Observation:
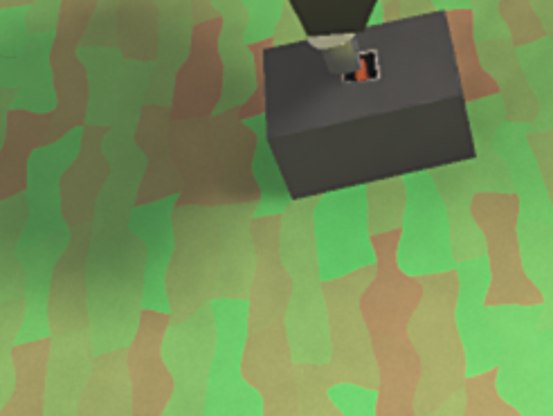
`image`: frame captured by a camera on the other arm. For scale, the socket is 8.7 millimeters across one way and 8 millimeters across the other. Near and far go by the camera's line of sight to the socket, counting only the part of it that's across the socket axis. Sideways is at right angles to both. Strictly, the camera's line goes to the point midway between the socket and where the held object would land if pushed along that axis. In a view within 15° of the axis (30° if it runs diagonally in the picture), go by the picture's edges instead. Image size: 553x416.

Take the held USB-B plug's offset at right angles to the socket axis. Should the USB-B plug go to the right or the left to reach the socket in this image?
The right

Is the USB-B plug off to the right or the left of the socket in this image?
The left

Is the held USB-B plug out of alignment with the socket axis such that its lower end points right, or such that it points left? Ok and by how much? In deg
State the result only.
2 deg right
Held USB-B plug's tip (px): (344, 61)
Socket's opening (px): (359, 67)
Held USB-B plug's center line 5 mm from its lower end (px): (339, 47)
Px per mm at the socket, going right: 4.2
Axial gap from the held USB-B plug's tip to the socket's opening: 3.5 mm
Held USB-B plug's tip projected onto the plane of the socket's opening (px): (347, 71)
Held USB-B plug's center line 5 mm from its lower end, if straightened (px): (340, 47)
